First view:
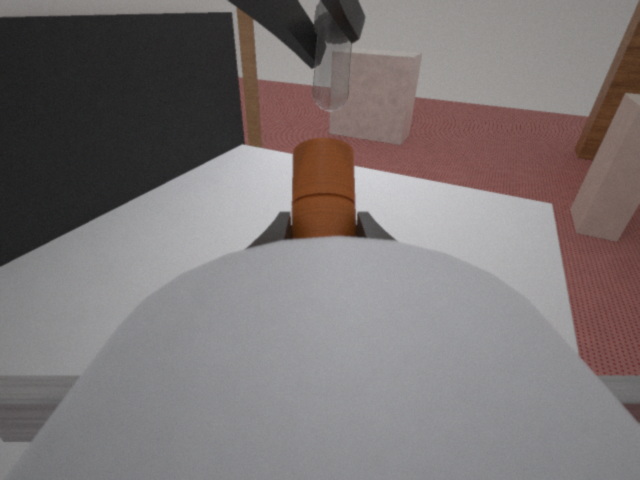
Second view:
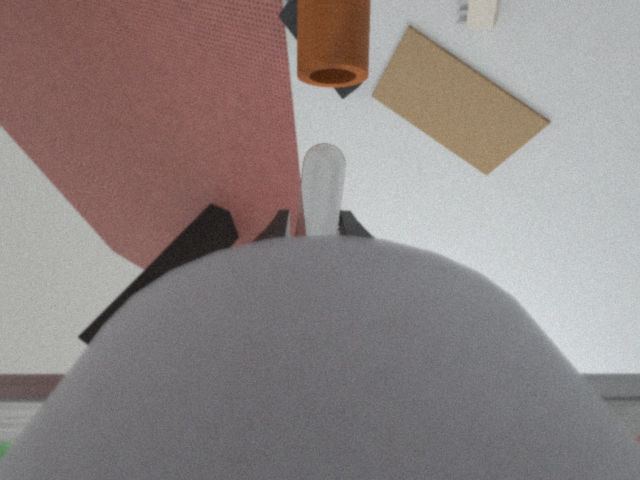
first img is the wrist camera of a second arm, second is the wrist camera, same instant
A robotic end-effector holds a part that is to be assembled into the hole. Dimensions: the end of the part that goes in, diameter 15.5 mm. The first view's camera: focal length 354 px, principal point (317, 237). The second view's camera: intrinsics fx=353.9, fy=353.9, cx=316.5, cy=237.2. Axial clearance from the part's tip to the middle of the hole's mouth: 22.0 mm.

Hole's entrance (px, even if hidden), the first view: (323, 154)
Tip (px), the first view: (329, 108)
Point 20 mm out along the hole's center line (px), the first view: (323, 110)
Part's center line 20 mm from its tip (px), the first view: (332, 66)
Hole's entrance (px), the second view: (332, 76)
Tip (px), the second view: (326, 143)
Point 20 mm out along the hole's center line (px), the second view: (331, 137)
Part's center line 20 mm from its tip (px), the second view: (320, 199)
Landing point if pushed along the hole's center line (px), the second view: (327, 79)
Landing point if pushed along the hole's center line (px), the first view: (330, 155)
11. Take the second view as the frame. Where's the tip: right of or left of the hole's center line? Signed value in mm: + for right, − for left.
-1.7
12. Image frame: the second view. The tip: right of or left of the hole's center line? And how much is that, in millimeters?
1.7 mm left
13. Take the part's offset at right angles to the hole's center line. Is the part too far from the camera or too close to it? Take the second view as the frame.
Too far from the camera, by 2.3 mm.
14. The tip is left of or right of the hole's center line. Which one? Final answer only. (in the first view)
Right
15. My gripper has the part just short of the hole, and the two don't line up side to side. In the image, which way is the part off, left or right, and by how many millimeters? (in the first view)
Right, 2.7 mm
